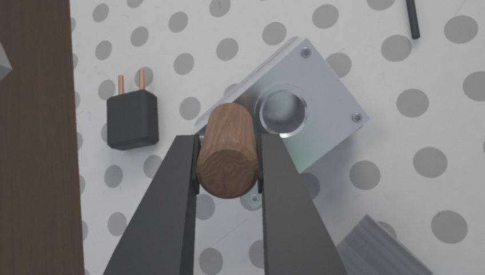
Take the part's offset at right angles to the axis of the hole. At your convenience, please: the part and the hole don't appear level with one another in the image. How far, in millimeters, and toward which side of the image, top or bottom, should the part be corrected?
Toward the top, 2.7 mm
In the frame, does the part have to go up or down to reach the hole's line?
It has to go up in the frame.
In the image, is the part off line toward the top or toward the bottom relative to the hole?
Toward the bottom
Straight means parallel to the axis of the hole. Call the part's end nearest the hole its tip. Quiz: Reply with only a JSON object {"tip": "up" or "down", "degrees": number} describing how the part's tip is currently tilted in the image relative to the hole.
{"tip": "up", "degrees": 4}
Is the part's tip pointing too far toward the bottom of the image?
No
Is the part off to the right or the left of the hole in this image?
The left
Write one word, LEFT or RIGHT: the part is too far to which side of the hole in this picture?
LEFT
